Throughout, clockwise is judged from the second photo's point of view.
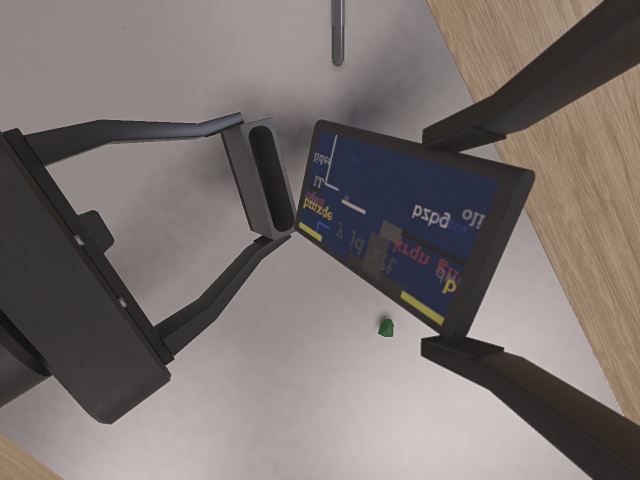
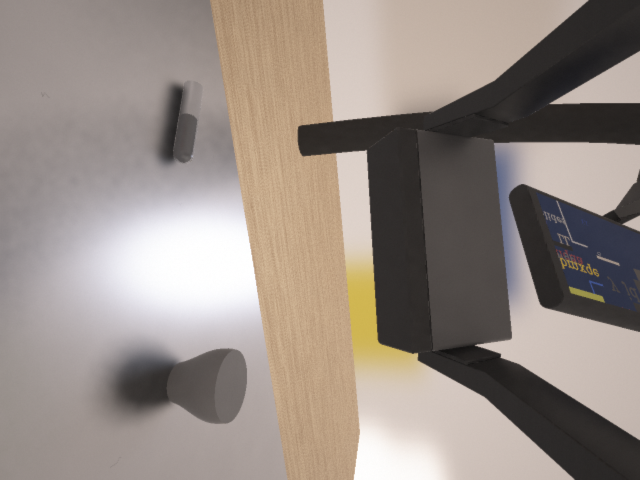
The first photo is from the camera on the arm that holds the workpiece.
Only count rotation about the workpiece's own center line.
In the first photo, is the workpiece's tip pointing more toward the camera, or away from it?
Away
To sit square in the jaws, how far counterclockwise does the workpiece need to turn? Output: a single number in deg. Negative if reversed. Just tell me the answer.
2
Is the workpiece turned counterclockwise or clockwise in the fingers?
Clockwise
